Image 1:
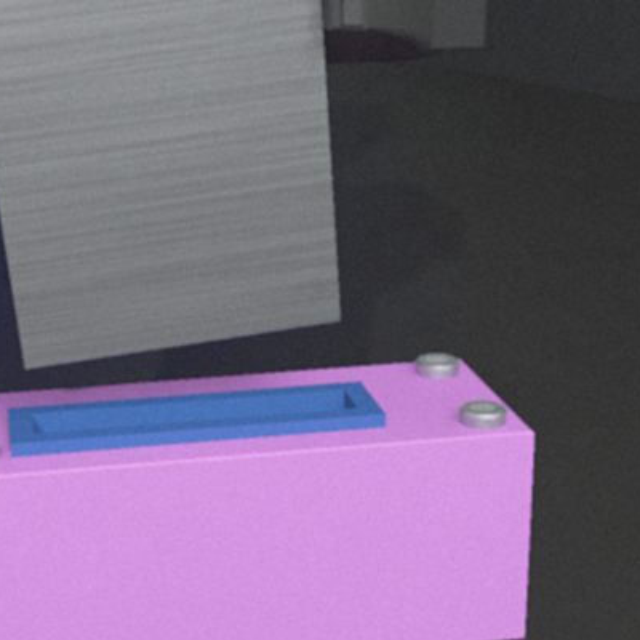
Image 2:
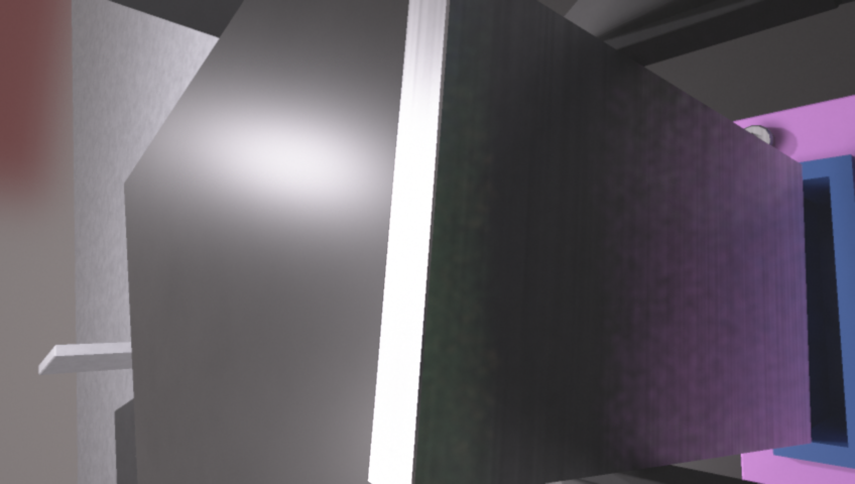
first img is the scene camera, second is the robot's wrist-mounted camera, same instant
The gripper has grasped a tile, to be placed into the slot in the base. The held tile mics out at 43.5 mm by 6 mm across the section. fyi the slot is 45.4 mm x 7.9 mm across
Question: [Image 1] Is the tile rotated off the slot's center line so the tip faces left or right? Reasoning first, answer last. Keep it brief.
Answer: Tip at (181, 336)
30 mm back along its center line: (157, 126)
If it were straight, that would be at (174, 119)
The difference has a component of 16.6 px left
At about 7.68 px/mm, that's 16.6 / 7.68 = 2.2 mm
Its rear end leans asin(2.2 / 30) = 4° that way, so its tip points right
=> Right
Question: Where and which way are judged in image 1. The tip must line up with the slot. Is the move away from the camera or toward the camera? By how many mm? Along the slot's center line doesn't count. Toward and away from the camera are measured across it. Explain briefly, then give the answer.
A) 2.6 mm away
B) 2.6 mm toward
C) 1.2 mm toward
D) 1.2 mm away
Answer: Tip at (181, 336), slot at (193, 411)
Gap along the axis ≈ 11.4 mm
Pushed straight in, it lands at (183, 414)
Its miss has a component of 3.0 px toward the camera
Scale that way ≈ 2.48 px/mm
Offset = 3.0 / 2.48 = 1.2 mm
=> D
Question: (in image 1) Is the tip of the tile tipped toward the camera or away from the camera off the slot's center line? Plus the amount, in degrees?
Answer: Away, 7 degrees
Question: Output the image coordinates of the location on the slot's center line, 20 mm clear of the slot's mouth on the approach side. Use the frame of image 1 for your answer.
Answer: (189, 273)
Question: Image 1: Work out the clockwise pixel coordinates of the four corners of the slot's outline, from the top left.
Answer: (30, 413), (344, 389), (357, 408), (33, 433)
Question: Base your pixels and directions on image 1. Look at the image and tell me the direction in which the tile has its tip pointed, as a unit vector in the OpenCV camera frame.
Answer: [0.10, 0.89, 0.44]
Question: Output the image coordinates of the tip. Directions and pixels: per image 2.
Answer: (785, 298)
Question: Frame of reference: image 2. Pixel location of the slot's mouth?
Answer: (811, 308)
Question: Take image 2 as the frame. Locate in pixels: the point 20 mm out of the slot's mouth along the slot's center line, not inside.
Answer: (778, 308)
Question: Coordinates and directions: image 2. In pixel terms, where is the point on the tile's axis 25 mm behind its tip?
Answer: (709, 280)
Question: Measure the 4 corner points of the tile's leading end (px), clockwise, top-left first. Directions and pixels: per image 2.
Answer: (762, 171), (802, 164), (811, 443), (768, 435)
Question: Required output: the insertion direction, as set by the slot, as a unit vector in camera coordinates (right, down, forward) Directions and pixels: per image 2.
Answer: [0.72, 0.07, 0.70]
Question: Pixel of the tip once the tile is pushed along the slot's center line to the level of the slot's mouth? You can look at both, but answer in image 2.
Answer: (803, 299)
